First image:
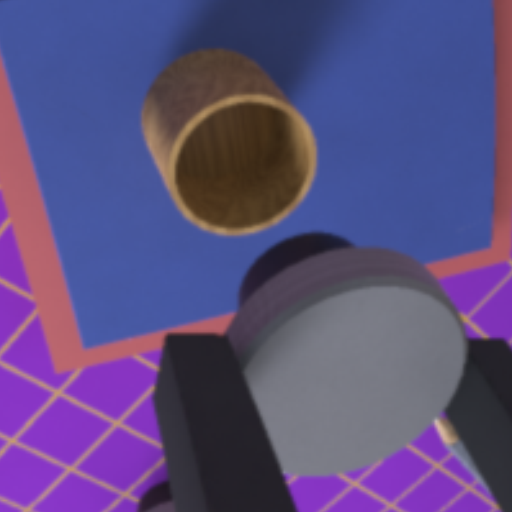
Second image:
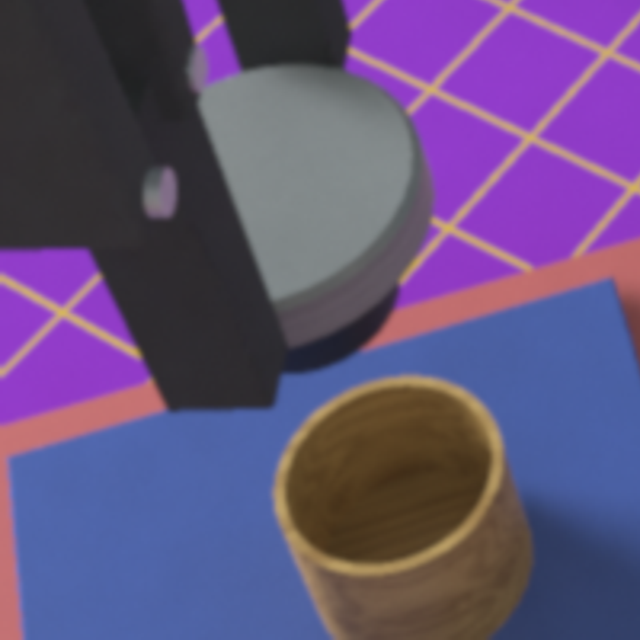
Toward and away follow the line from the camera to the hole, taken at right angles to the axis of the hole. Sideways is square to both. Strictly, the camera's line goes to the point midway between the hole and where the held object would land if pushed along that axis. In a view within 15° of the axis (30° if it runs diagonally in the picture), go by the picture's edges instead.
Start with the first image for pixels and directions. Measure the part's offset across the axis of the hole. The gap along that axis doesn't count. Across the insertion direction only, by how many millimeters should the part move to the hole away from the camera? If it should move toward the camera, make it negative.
-1.2 mm

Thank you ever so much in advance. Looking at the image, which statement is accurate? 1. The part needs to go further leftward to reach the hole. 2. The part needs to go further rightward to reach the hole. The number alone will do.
2

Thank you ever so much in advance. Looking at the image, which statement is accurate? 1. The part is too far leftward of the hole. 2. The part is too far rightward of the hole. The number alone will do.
1

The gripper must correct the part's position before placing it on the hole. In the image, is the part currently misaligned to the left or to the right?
To the left
